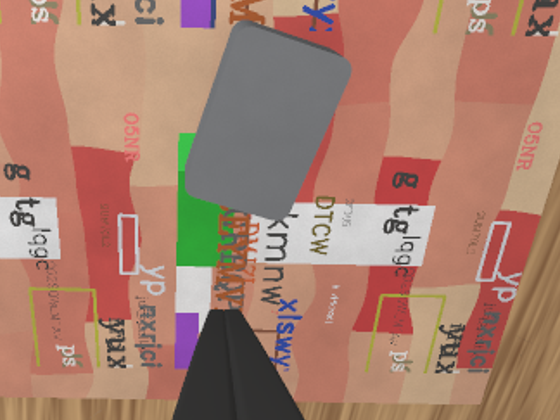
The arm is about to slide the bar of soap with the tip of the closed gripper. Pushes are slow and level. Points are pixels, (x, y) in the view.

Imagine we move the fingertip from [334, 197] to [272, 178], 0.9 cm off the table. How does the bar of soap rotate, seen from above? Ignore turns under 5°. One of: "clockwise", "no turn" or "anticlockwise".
clockwise

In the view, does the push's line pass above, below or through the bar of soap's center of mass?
Below it

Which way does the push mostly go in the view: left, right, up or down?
left
